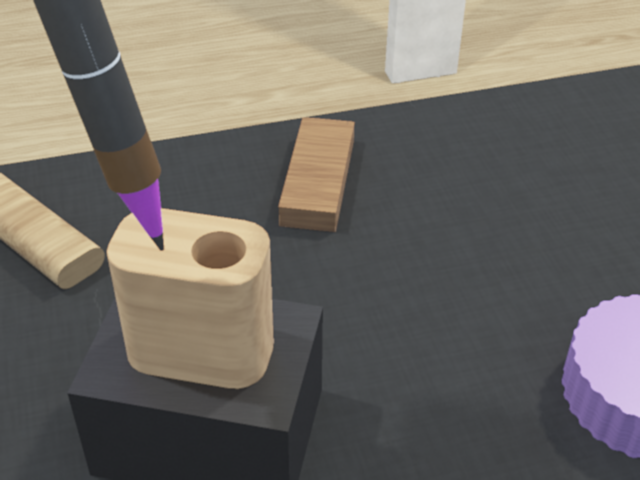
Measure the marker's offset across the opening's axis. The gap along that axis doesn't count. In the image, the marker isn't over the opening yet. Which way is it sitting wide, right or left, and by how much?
Left, 15 mm
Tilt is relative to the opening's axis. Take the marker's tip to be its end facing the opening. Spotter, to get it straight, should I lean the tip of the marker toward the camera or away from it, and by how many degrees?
Away from the camera, 3°
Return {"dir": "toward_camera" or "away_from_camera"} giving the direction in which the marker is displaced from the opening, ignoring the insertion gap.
{"dir": "toward_camera"}
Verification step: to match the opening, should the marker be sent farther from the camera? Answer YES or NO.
YES
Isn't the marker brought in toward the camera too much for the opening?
Yes
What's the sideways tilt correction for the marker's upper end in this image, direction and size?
Right, 10°
